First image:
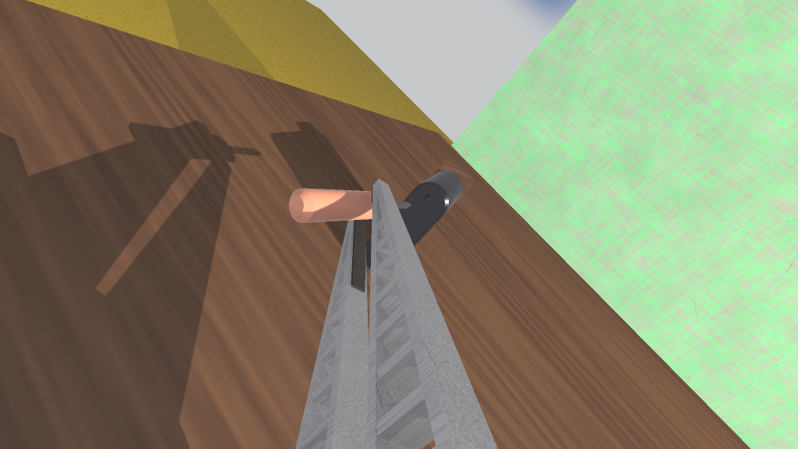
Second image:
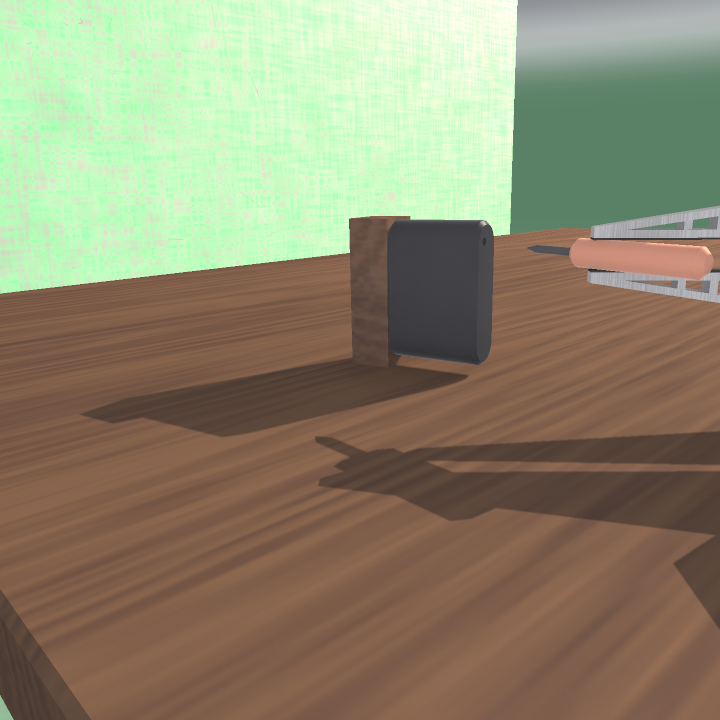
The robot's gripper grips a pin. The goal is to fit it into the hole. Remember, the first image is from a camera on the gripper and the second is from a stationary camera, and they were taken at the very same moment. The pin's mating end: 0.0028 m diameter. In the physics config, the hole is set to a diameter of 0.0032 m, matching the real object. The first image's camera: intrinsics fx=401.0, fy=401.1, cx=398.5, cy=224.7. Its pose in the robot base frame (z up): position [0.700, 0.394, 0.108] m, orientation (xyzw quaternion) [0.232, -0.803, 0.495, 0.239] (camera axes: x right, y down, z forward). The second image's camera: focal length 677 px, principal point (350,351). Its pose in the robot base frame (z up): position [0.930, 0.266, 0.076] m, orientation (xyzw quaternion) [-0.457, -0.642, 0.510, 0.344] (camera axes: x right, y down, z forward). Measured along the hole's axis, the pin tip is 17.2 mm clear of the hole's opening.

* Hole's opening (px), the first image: (426,196)
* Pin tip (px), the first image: (410,204)
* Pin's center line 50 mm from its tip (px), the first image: (329,205)
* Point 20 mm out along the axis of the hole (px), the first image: (414,206)
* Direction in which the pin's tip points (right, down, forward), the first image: [0.53, -0.05, 0.85]
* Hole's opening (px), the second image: (484,241)
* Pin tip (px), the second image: (527,247)
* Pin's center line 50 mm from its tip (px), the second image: (661,259)
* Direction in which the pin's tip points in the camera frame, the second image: [-0.63, -0.19, 0.75]
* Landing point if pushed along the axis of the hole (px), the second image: (482,246)
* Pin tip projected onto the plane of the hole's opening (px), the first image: (421,197)
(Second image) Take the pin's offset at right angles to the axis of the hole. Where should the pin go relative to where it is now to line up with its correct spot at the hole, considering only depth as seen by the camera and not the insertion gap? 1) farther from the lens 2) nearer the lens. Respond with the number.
1
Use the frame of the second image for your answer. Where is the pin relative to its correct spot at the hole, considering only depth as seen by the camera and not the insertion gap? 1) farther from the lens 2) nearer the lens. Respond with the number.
2
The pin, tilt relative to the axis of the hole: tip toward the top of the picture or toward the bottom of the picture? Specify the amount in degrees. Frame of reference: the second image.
Up, 3 deg
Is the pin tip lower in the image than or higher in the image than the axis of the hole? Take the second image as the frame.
Lower
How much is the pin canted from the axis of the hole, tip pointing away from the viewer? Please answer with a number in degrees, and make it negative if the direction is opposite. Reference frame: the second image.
18
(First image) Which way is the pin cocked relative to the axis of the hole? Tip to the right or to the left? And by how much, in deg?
Right, 14 deg
